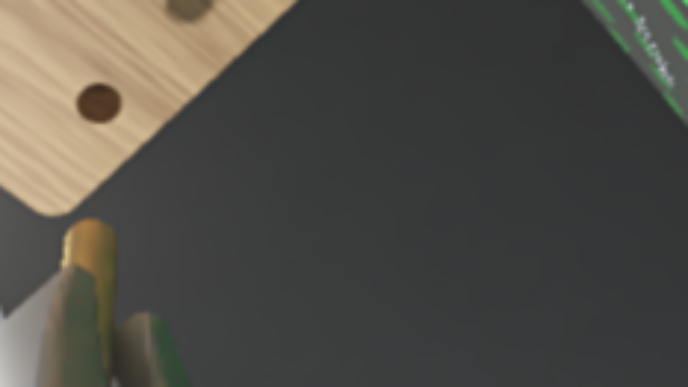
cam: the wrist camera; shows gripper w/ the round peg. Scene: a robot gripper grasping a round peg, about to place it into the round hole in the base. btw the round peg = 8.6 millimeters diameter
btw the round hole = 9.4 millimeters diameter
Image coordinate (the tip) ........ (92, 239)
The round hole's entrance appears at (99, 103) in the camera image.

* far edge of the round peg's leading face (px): (92, 256)
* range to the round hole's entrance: 19.7 cm
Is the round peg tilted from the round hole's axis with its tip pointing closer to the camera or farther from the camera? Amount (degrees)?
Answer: 2° farther
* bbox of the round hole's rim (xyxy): [75, 82, 122, 124]
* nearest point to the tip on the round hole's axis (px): (102, 219)
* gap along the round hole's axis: 39.0 mm
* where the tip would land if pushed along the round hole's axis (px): (90, 121)
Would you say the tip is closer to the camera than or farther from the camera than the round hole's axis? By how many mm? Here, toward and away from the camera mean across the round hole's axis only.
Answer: 3.9 mm farther
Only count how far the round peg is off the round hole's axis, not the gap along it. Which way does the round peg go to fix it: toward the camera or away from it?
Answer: Toward the camera, 3.9 mm.
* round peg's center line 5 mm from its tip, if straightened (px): (92, 257)
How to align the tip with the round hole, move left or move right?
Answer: right
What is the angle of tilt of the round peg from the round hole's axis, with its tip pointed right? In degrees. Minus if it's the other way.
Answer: 3
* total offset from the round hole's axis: 4.3 mm
